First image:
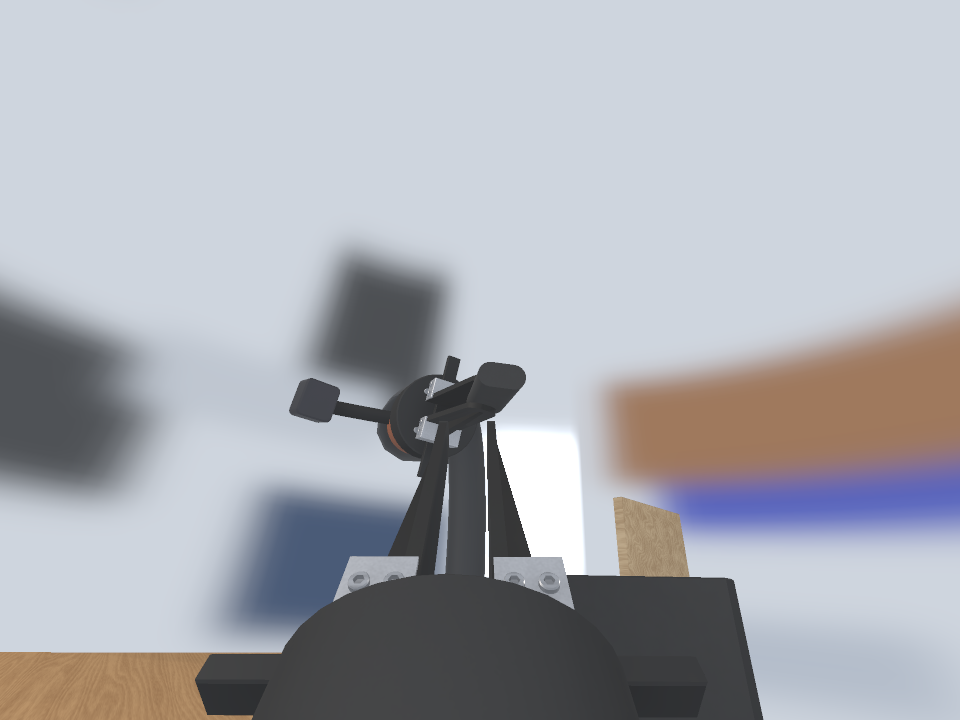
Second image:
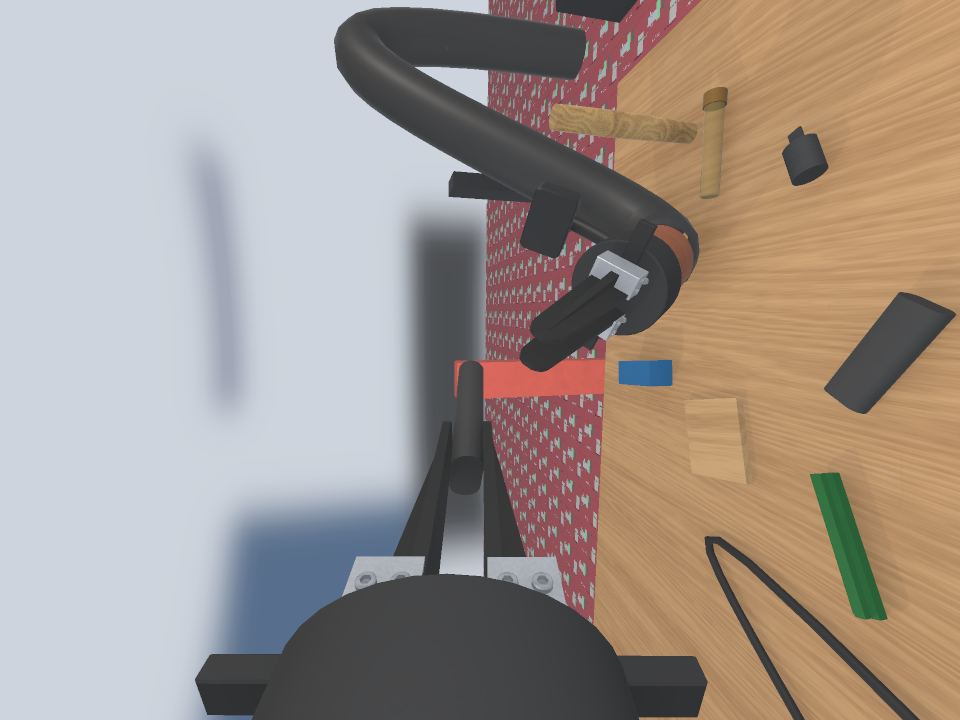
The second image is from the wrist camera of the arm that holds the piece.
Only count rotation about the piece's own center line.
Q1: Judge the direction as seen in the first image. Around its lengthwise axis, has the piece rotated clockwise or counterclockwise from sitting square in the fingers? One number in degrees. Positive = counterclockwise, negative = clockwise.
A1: +6

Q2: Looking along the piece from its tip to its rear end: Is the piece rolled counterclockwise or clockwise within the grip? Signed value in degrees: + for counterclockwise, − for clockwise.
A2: +6
